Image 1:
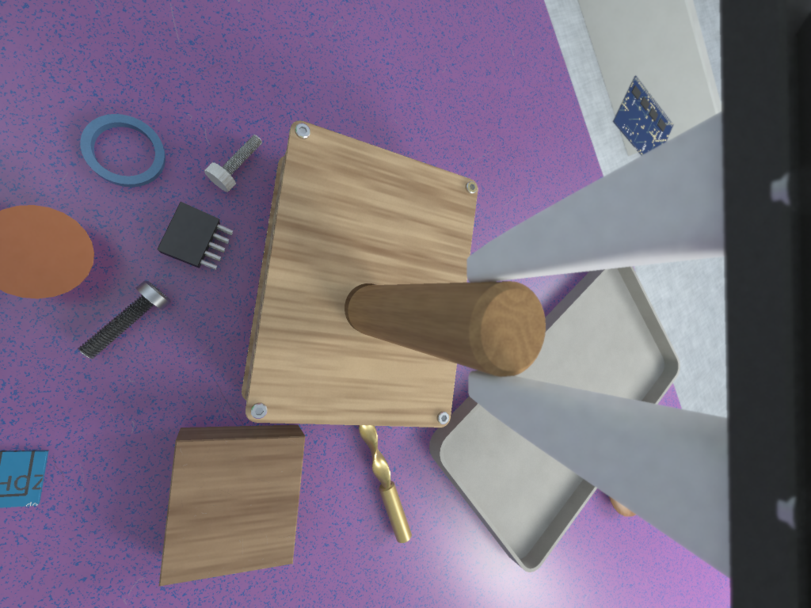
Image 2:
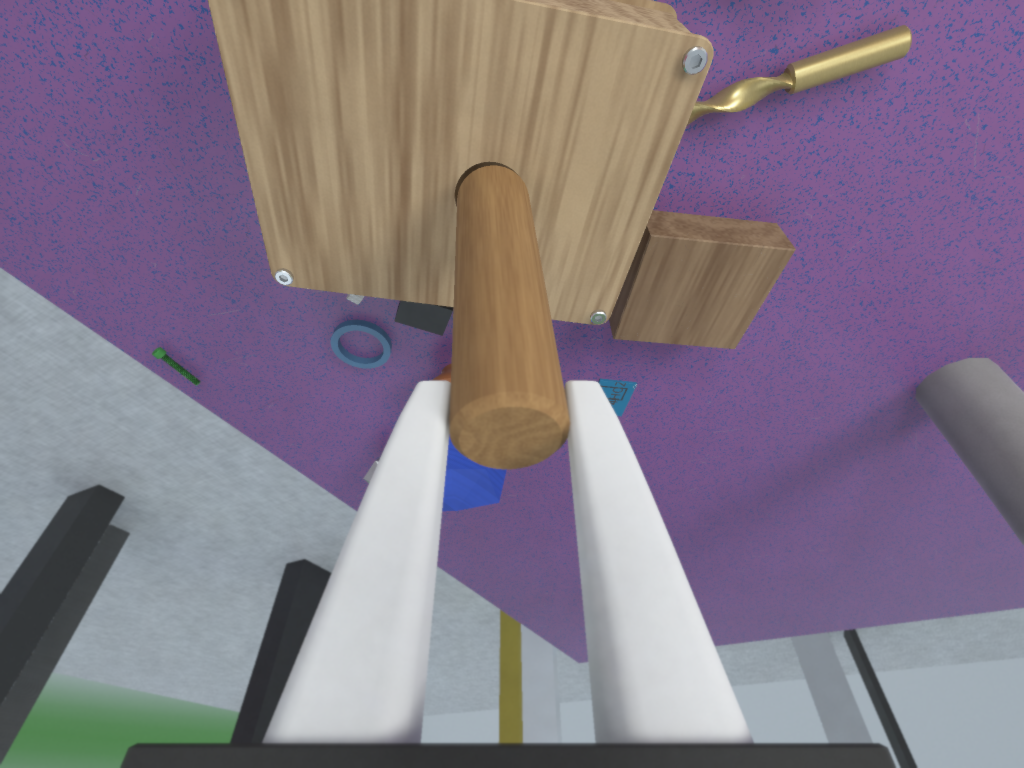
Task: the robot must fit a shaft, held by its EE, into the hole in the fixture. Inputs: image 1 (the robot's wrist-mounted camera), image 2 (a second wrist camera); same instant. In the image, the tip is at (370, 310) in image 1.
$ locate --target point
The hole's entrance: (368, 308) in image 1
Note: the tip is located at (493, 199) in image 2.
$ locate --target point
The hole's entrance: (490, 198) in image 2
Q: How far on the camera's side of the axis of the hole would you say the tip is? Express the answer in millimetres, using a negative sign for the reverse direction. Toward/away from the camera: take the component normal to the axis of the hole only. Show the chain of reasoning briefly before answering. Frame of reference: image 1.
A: Image 1: tip at (370, 310), hole at (368, 308)
Image 2: tip at (493, 199), hole at (490, 198)
Let g be the gap along the axis, d the offset away from image 1's camera, and s the offset downward in image 1
s ≈ 0.9 mm
In image 1 it looks 1.0 mm out along the axis: 0.34 g + 0.94 d - 0.01 s = 1.0
In image 2 it looks 0.3 mm out along the axis: 0.44 g - 0.89 d - 0.08 s = 0.3
Solving: g = 1.7 mm, d = 0.4 mm
Answer: -0.4
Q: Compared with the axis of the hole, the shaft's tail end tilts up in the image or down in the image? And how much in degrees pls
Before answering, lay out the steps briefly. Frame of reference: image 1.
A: Tip at (370, 310)
50 mm back along its center line: (416, 316)
If it were straight, that would be at (416, 309)
The difference has a component of 7.3 px down in the image
At about 2.65 px/mm, that's 7.3 / 2.65 = 2.8 mm
Its tail end leans asin(2.8 / 50) = 3° that way, so its tip points up in the image
Answer: down, 3°
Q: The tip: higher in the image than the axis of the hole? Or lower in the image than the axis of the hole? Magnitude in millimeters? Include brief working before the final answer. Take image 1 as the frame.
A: Tip at (370, 310), hole at (368, 308)
Gap along the axis ≈ 1.7 mm
Pushed straight in, it lands at (369, 310)
Its miss has a component of 1.8 px down in the image
Scale that way ≈ 2.0 px/mm
Offset = 1.8 / 2.0 = 0.9 mm
Answer: lower, 0.9 mm
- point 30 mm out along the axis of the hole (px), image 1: (392, 307)
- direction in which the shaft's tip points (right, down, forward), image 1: [-0.42, -0.04, 0.91]
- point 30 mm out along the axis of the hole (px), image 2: (488, 244)
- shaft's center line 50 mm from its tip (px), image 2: (499, 283)
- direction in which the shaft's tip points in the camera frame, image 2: [-0.05, -0.73, 0.68]
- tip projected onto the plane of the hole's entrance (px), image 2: (493, 197)
